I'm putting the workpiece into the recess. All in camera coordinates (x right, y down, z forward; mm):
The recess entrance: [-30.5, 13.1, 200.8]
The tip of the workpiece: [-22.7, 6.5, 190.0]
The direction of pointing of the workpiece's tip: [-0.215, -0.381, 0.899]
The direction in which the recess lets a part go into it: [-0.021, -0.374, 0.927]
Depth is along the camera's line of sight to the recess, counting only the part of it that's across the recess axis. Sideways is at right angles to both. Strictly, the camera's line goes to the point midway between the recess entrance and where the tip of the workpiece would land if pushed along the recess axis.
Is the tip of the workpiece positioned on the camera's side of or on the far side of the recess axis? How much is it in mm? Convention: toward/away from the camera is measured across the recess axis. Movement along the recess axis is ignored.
11.8 mm to the camera's side
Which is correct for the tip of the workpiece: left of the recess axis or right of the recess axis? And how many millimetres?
4.7 mm right
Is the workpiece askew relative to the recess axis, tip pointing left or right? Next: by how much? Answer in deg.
11.0 degrees left
